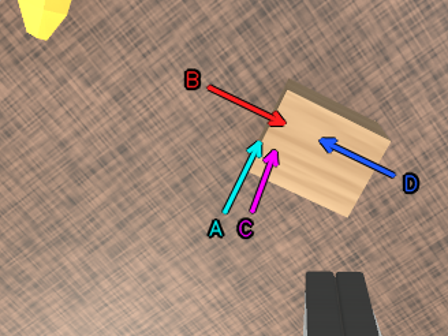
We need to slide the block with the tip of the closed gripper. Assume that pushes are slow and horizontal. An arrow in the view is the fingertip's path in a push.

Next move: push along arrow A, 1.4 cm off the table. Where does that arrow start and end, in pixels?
From [225, 211] to [258, 143]

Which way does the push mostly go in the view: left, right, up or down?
up

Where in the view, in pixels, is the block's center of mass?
[316, 145]

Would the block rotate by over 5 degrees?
Yes
